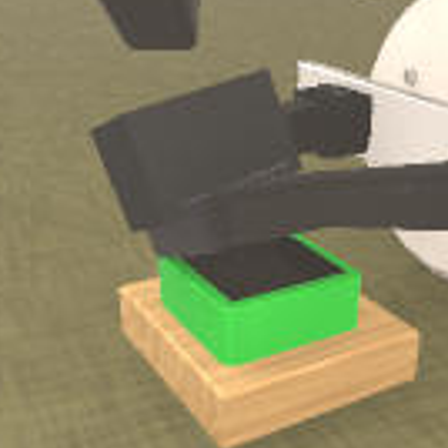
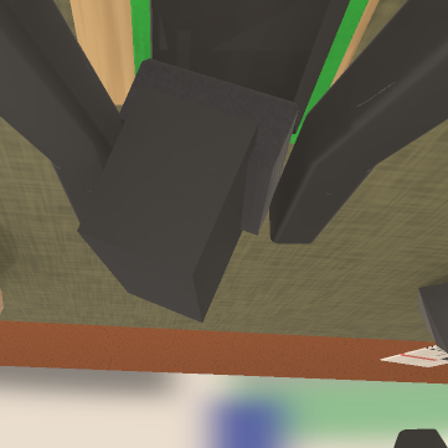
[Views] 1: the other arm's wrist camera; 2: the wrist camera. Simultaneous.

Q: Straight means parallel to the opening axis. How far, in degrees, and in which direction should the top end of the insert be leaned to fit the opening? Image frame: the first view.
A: 20° to the right

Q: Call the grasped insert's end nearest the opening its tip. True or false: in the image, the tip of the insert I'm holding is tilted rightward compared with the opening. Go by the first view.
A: True

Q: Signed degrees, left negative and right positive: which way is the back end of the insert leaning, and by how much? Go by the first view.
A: -20°

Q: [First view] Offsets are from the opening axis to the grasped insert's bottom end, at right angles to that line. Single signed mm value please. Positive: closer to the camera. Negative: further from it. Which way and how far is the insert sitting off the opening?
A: 1.2

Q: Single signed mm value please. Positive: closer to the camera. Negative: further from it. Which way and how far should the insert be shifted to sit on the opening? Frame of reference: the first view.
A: -1.2

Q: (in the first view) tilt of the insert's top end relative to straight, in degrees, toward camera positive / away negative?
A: -15°

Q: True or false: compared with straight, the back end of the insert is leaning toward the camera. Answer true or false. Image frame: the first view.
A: false

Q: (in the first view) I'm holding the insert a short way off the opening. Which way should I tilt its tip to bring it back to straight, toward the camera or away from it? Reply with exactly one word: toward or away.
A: away

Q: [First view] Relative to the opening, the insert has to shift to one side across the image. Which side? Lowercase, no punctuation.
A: right

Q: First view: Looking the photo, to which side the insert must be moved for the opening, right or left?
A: Right

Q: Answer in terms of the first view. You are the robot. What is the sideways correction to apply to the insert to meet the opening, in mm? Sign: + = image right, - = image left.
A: +6.2 mm
